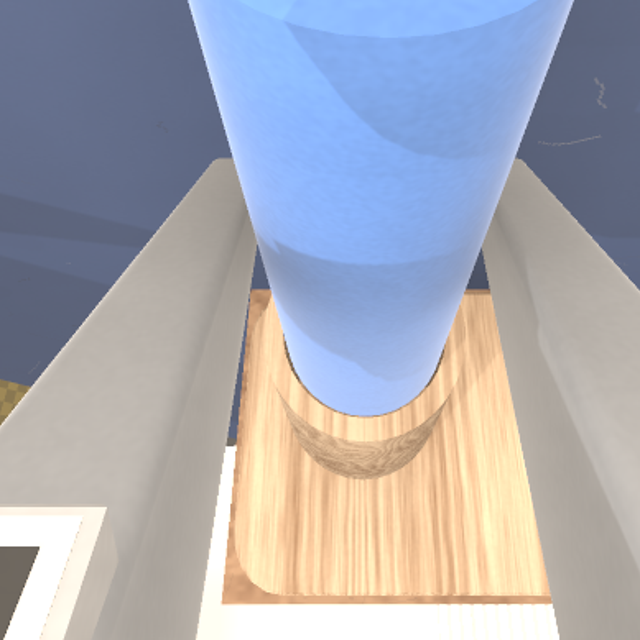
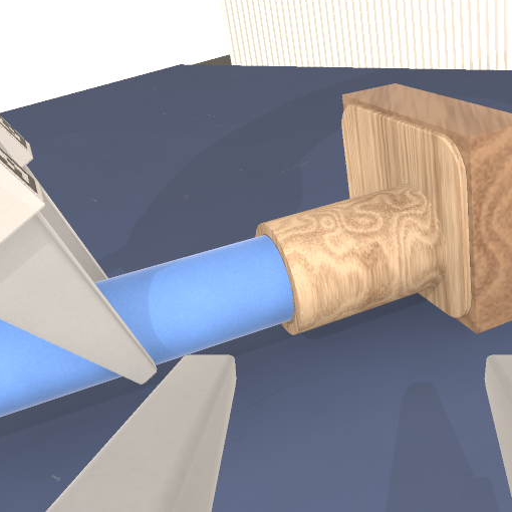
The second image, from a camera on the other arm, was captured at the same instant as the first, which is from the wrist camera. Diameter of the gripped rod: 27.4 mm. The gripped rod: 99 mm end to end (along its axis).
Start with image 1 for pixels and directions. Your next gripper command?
It's lined up and straight, so guide it straight in.
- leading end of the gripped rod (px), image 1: [364, 329]
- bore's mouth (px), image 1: [364, 327]
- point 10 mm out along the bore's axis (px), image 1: [365, 309]
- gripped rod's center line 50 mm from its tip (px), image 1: [369, 208]
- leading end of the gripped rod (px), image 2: [275, 278]
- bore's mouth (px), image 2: [276, 279]
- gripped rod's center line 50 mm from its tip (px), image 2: [109, 328]
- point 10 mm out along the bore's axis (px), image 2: [245, 288]
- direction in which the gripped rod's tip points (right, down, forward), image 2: [0.89, -0.27, 0.36]
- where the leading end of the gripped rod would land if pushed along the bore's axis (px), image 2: [276, 277]
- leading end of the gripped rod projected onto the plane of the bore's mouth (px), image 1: [364, 330]
